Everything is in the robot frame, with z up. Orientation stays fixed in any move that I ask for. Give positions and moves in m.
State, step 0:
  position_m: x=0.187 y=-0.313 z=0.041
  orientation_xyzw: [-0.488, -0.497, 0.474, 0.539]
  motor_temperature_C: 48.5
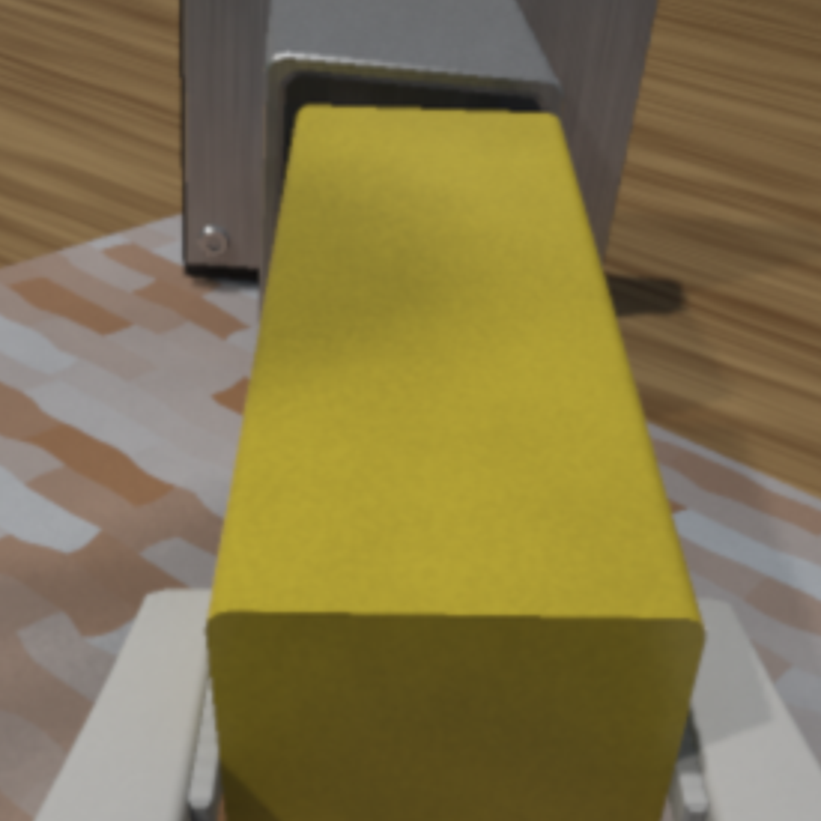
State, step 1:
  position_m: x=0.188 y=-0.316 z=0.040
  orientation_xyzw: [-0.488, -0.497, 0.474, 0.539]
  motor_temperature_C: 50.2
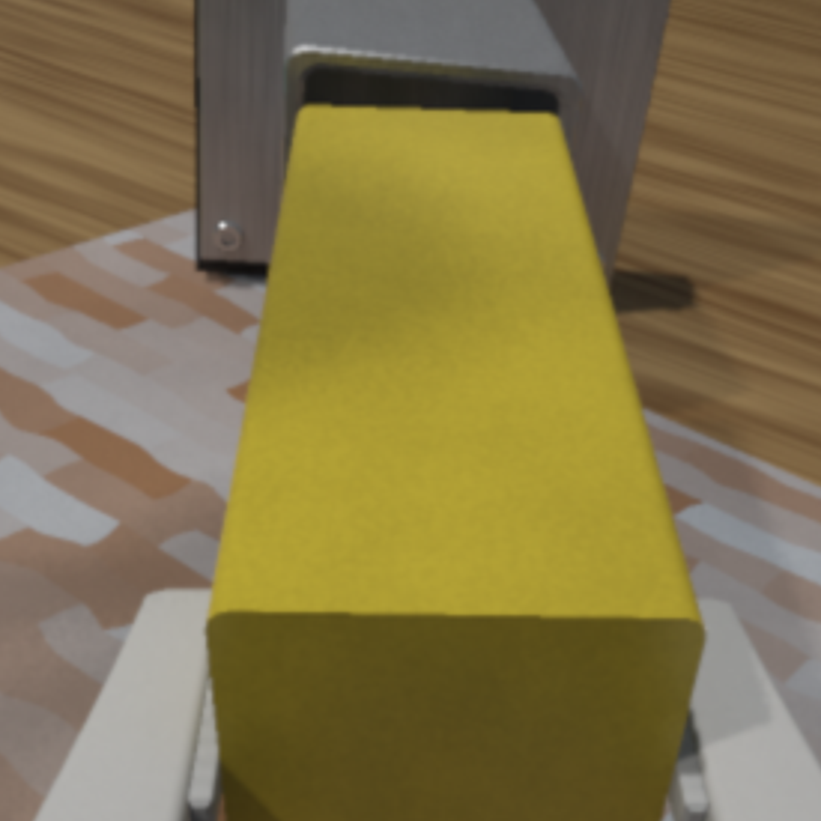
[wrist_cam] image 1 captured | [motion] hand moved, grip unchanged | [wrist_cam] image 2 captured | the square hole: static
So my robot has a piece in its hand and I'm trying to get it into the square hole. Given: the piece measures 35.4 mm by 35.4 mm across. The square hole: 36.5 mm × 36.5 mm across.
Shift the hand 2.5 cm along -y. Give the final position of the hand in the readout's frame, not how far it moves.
x=0.188 y=-0.341 z=0.040

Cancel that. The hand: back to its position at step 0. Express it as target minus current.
x=-0.001 y=0.003 z=0.001
